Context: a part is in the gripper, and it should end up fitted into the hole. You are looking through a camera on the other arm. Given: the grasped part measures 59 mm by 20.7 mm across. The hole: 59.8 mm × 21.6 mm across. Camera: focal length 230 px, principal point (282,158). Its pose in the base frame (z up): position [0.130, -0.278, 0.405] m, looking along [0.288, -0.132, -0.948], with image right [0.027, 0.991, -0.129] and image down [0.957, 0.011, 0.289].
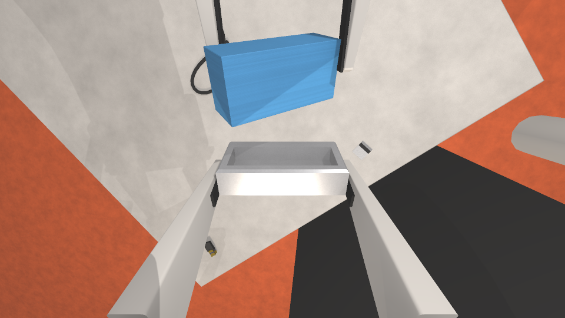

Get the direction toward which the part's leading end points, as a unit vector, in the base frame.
[0.93, -0.07, -0.35]

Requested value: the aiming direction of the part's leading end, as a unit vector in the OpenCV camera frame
[0.00, 0.79, 0.61]

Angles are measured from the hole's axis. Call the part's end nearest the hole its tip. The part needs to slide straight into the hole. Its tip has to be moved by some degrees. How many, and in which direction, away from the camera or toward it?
7.6 degrees, toward the camera.

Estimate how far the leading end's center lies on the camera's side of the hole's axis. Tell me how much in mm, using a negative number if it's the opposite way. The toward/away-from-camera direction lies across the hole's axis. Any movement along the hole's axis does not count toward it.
-2.2

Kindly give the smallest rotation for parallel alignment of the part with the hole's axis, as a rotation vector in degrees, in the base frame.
[0, -8, 1]

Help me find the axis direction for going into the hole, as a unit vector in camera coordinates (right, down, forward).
[0.00, 0.87, 0.50]

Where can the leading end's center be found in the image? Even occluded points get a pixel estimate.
(277,103)

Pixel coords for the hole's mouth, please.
(282,155)

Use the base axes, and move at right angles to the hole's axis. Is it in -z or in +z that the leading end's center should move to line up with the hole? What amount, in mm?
+z, 1.7 mm

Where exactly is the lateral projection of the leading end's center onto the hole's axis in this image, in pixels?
(282,105)

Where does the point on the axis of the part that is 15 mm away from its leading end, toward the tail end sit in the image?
(276,74)

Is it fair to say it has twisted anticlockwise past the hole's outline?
Yes

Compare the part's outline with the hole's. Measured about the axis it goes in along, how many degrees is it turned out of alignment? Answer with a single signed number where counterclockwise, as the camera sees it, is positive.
+32.7 degrees

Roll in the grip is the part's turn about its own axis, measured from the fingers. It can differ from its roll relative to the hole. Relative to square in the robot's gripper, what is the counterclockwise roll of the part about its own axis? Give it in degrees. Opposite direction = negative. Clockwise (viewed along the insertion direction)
27.4

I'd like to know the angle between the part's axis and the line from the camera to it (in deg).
65.8°

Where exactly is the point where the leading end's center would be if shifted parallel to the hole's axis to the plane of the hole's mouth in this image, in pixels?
(277,153)
